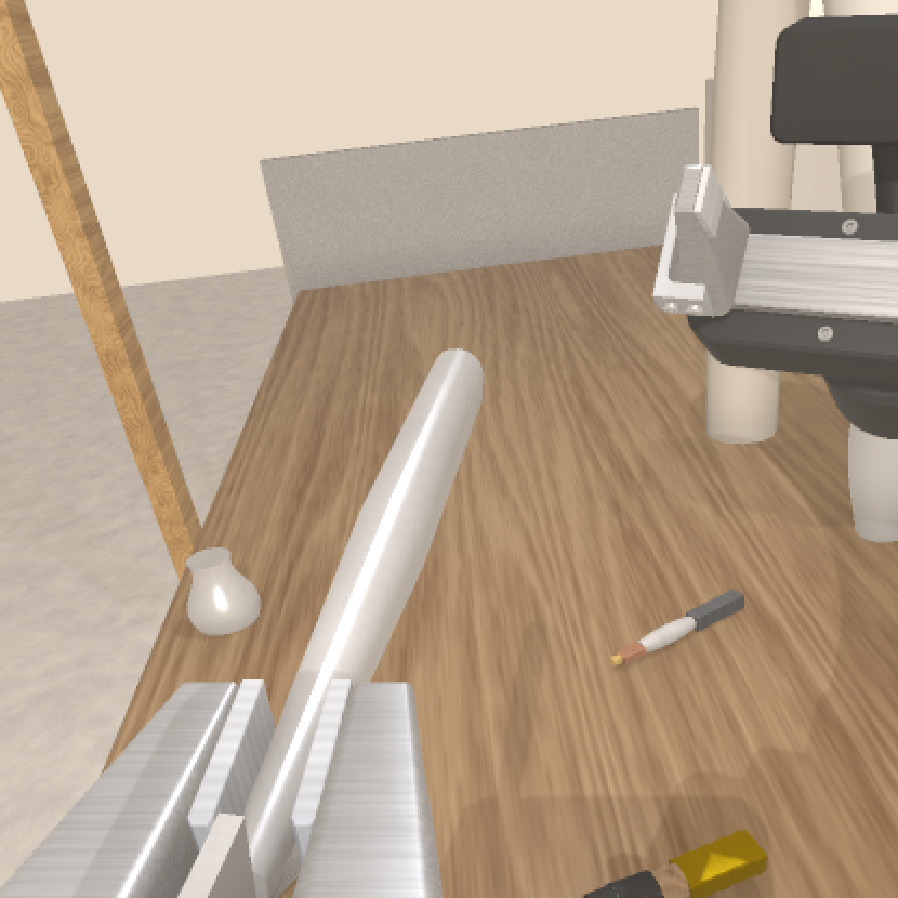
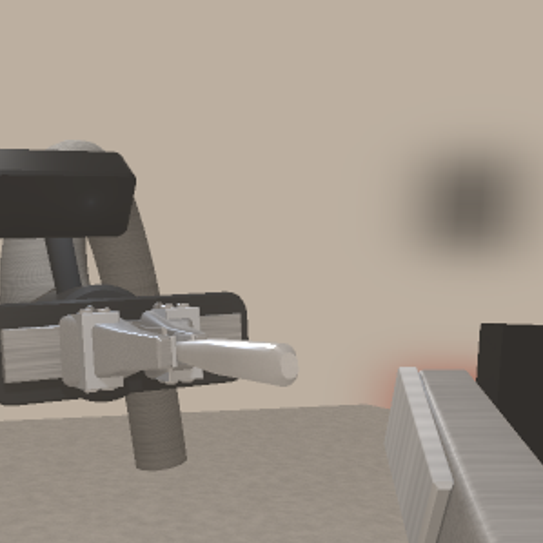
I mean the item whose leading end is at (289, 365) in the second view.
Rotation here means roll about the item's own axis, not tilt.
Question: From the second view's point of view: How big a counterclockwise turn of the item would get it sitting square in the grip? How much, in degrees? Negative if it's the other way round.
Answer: -5.5

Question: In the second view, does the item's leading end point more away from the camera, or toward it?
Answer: toward
